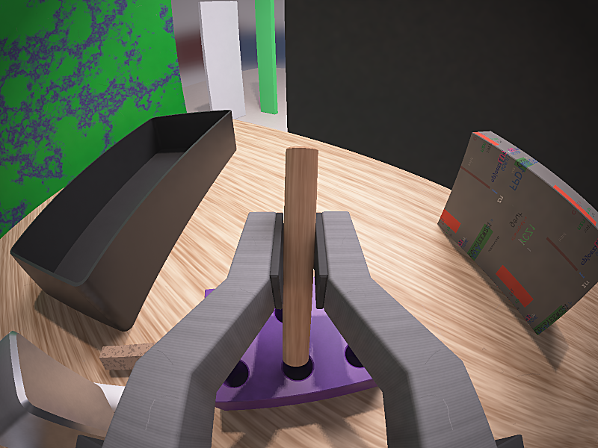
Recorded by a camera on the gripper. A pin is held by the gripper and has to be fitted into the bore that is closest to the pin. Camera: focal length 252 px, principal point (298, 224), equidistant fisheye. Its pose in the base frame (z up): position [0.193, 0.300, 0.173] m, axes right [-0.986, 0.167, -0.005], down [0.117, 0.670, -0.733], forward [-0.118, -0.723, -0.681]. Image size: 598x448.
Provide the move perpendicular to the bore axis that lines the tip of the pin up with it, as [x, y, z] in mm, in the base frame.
[-0.5, 1.9, 0.0]
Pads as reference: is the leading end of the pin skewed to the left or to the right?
Left
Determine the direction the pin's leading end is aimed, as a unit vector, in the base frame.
[0.13, 0.54, -0.83]
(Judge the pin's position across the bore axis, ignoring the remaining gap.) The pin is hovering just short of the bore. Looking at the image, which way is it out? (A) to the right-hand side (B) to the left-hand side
B
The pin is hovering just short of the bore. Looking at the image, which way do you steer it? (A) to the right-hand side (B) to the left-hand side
A
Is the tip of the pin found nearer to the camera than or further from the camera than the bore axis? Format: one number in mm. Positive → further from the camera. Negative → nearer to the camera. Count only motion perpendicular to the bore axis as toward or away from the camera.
1.8
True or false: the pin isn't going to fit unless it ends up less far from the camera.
True
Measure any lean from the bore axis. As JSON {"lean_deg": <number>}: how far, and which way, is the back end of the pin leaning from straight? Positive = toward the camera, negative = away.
{"lean_deg": -33}
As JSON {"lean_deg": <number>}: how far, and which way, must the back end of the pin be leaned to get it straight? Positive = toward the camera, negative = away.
{"lean_deg": 33}
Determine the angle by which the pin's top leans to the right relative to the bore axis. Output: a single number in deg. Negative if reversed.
4
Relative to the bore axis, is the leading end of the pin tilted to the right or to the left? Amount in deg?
4 degrees left
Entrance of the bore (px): (297, 366)
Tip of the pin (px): (295, 359)
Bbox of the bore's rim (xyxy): [282, 352, 312, 380]
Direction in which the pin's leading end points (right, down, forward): [-0.03, 0.99, 0.16]
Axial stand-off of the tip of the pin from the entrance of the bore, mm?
Unclear from nearly end-on: probably 0 to 7 mm. A look from the side would settle it.
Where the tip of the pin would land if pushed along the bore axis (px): (295, 362)
